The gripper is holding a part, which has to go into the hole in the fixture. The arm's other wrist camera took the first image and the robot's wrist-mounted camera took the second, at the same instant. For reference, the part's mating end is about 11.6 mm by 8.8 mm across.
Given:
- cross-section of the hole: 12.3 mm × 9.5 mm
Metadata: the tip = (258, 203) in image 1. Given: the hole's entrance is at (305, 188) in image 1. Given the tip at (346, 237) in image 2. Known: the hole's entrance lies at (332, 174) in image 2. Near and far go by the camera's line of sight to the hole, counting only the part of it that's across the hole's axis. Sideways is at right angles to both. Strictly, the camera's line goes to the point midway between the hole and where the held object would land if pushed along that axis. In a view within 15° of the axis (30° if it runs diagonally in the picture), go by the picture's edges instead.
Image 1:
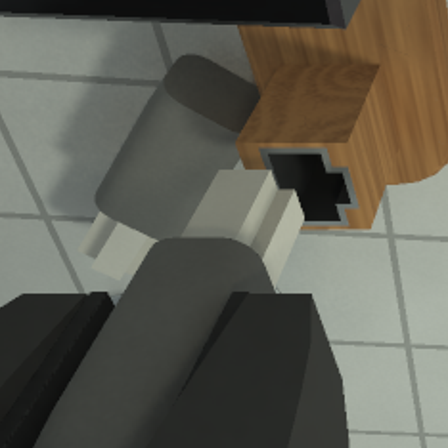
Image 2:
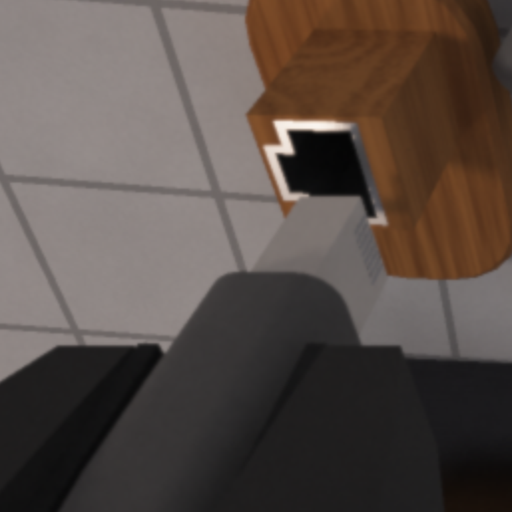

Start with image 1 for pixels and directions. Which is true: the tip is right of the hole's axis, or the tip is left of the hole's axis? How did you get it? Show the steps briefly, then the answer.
Tip at (258, 203), hole at (305, 188)
Gap along the axis ≈ 7.4 mm
Pushed straight in, it lands at (275, 169)
Its miss has a component of 34.9 px left
Scale that way ≈ 7.69 px/mm
Offset = 34.9 / 7.69 = 4.5 mm
Answer: Left

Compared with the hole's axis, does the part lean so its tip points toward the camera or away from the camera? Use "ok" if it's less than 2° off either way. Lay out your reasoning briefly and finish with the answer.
Tip at (258, 203)
30 mm back along its center line: (171, 377)
If it were straight, that would be at (171, 377)
The difference has a component of 0.0 px away from the camera
At about 5.47 px/mm, that's 0.0 / 5.47 = 0.0 mm
Its rear end leans asin(0.0 / 30) = 0° that way
Answer: ok

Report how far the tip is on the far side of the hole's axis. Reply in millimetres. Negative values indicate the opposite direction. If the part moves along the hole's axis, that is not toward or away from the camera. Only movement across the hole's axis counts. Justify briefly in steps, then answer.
Image 1: tip at (258, 203), hole at (305, 188)
Image 2: tip at (346, 237), hole at (332, 174)
Let g be the gap along the axis, d the offset away from image 1's camera, and s the offset to the right in image 1
s ≈ -4.5 mm
In image 1 it looks 4.2 mm out along the axis: 0.68 g + 0.73 d + 0.02 s = 4.2
In image 2 it looks 5.4 mm out along the axis: 0.67 g - 0.74 d + 0.08 s = 5.4
Solving: g = 7.4 mm, d = -1.1 mm
Answer: -1.1

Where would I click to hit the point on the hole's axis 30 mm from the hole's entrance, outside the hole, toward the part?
(233, 347)

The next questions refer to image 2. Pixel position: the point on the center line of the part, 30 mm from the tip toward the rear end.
(230, 436)

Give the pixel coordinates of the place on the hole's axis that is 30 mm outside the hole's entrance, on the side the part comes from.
(218, 353)

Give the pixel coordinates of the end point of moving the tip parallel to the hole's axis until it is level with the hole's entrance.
(368, 198)
